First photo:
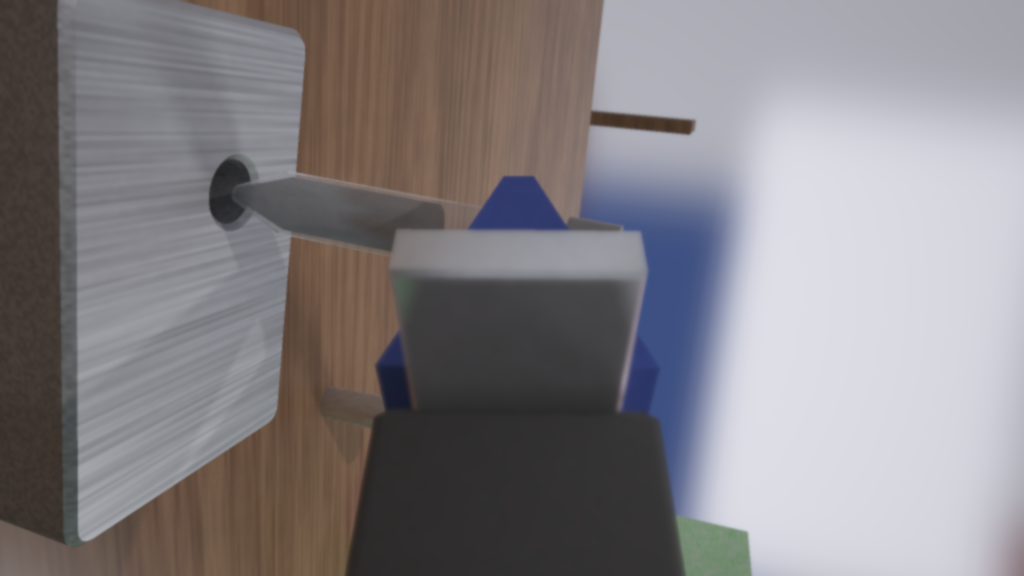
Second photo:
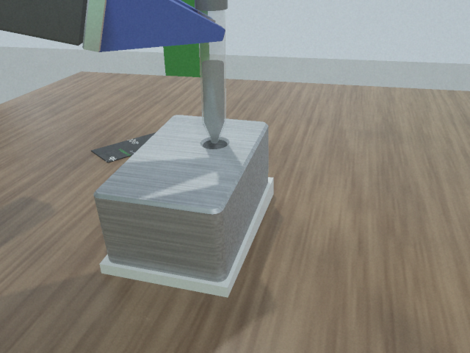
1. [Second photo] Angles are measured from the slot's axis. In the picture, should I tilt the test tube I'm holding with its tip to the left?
No
